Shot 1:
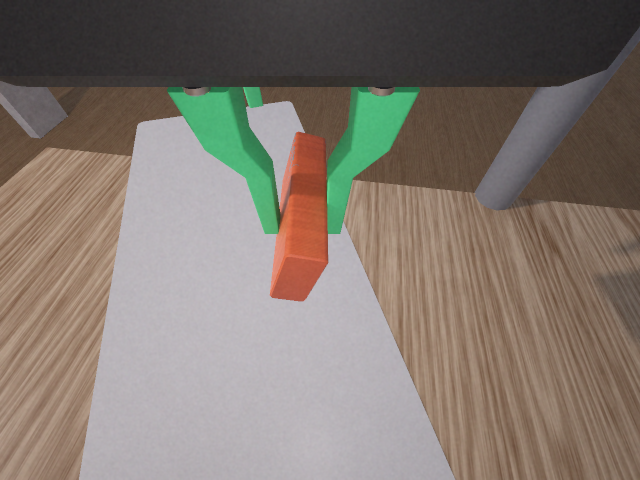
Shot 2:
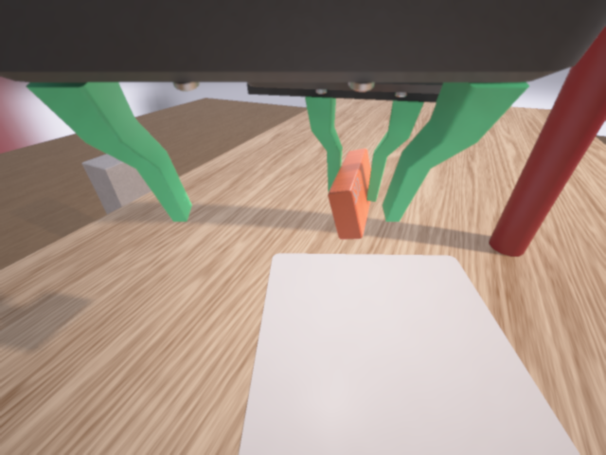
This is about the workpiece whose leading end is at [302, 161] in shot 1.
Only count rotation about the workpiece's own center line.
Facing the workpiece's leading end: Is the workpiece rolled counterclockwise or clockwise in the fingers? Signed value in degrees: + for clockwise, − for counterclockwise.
-16
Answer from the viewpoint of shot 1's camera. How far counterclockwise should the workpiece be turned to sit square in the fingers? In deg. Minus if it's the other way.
16
